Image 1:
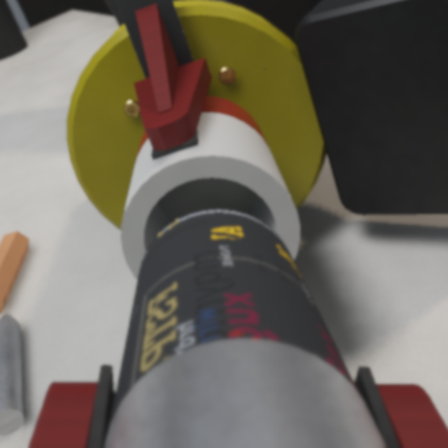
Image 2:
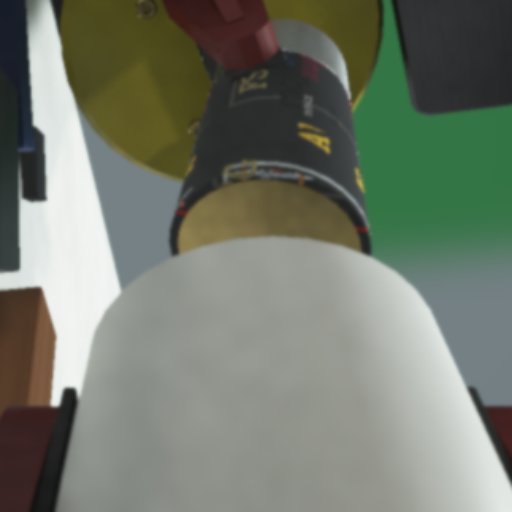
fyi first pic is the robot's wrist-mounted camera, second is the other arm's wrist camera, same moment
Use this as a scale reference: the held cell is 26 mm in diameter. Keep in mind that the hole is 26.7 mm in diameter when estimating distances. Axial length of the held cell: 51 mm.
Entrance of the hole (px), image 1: (210, 238)
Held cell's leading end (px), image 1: (216, 283)
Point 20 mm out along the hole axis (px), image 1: (216, 305)
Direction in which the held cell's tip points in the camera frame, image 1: [-0.01, -0.18, 0.98]
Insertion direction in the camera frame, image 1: [-0.01, -0.33, 0.95]
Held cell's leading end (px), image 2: (267, 253)
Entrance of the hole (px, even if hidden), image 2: (262, 372)
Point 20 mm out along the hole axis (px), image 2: (248, 245)
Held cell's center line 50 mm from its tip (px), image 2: (280, 79)
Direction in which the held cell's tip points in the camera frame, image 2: [-0.15, 0.54, -0.83]
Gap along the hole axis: 17.4 mm
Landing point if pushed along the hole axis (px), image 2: (284, 366)
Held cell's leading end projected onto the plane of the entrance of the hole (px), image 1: (211, 228)
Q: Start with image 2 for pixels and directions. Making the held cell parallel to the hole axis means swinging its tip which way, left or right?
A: Right
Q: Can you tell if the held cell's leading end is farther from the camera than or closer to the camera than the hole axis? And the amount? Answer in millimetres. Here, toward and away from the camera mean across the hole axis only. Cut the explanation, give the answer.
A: Closer, 0.6 mm
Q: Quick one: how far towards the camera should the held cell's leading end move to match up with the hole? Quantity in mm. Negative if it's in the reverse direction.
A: -0.6
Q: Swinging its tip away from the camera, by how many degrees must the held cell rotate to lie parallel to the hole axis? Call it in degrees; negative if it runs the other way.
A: -2
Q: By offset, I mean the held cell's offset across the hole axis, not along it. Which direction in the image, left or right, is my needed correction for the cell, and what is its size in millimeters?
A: Left, 2.3 mm
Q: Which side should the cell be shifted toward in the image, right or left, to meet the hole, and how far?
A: Left, 2.3 mm
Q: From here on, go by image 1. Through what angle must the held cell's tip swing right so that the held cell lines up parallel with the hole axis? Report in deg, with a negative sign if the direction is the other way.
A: +1
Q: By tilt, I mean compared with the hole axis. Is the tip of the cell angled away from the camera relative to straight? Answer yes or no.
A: yes
